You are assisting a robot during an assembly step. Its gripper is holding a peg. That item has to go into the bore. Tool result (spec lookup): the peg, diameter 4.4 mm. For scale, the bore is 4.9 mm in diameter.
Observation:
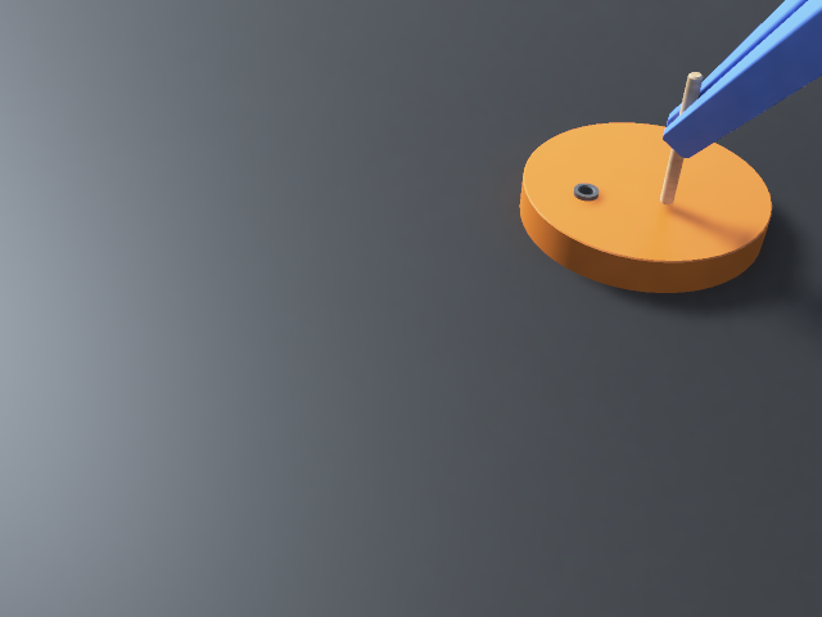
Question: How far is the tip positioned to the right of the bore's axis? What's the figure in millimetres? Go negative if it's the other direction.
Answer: 26
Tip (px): (666, 202)
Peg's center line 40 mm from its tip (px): (691, 93)
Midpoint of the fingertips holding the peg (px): (675, 139)
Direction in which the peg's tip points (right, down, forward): [-0.02, 0.75, 0.66]
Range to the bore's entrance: 33.4 cm

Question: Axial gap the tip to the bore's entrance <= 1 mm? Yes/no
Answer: Yes
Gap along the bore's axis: 0 mm
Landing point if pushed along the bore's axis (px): (666, 202)
